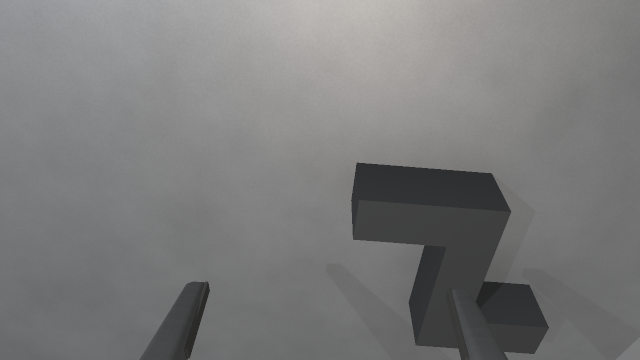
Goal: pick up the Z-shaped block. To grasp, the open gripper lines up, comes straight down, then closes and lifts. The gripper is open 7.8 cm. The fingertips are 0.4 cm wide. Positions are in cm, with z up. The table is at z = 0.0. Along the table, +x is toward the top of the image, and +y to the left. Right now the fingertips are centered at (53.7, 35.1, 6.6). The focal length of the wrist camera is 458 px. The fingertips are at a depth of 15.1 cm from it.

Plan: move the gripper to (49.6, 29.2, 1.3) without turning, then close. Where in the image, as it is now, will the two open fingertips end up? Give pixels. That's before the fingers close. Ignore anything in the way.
(371, 263) and (537, 268)

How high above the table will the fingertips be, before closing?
1.3 cm

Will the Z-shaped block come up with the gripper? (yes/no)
yes

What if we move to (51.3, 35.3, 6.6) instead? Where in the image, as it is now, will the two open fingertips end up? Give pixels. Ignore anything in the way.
(213, 332) and (430, 339)
